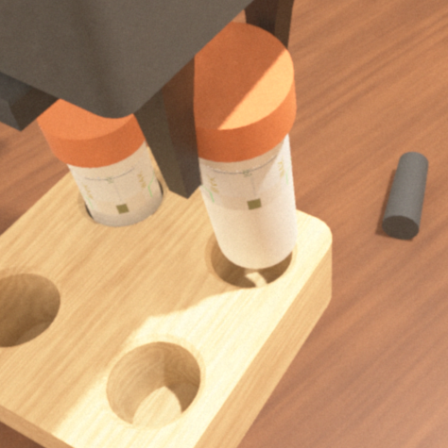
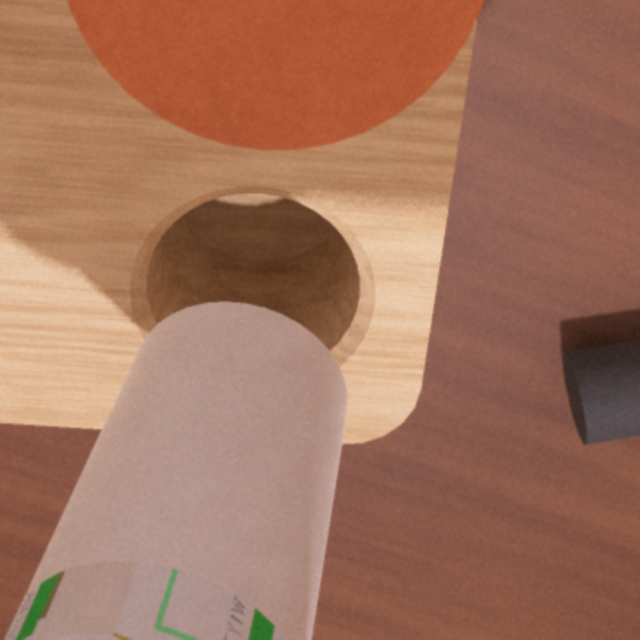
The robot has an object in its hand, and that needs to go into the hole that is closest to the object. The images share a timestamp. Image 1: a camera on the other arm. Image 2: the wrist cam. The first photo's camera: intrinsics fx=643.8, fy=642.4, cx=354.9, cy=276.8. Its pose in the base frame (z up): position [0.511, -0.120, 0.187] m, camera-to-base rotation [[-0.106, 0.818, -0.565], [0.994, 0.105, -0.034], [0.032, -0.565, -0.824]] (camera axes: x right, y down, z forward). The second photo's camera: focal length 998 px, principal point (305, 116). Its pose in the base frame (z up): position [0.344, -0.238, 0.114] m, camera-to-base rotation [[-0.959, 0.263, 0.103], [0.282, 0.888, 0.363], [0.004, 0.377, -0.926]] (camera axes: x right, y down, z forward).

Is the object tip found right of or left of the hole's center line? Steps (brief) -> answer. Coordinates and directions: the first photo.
Tip at (258, 234), hole at (251, 251)
Gap along the axis ≈ 13.7 mm
Pushed straight in, it lands at (261, 257)
Its miss has a component of 9.2 px right
Scale that way ≈ 2.73 px/mm
Offset = 9.2 / 2.73 = 3.4 mm
So: right
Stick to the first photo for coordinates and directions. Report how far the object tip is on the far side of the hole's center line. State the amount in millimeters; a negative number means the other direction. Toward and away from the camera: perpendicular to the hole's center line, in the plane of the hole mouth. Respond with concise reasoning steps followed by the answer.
The first photo: tip at (258, 234), hole at (251, 251)
The second photo: tip at (241, 386), hole at (252, 296)
Let g be the gap along the axis, d the offset away from the first photo's camera, and s the offset to the right in the first photo
s ≈ 3.4 mm
In the first photo it looks 5.5 mm out along the axis: 0.61 g + 0.8 d - 0.01 s = 5.5
In the second photo it looks 11.5 mm out along the axis: 0.54 g - 0.54 d + 0.65 s = 11.5
Solving: g = 13.7 mm, d = -3.5 mm
So: -3.5
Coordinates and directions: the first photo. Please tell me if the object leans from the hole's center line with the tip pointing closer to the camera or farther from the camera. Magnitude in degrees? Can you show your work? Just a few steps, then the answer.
Tip at (258, 234)
50 mm back along its center line: (239, 148)
If it were straight, that would be at (241, 126)
The difference has a component of 19.6 px closer to the camera
At about 2.45 px/mm, that's 19.6 / 2.45 = 8.0 mm
Its rear end leans asin(8.0 / 50) = 9° that way, so its tip points farther from the camera
So: farther, 9 degrees
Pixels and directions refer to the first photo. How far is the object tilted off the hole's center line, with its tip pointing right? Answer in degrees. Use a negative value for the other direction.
+2
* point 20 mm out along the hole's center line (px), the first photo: (245, 216)
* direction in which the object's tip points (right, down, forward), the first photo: [-0.03, 0.42, 0.91]
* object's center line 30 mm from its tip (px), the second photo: (181, 582)
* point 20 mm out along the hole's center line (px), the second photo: (245, 386)
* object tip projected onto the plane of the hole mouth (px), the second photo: (246, 325)
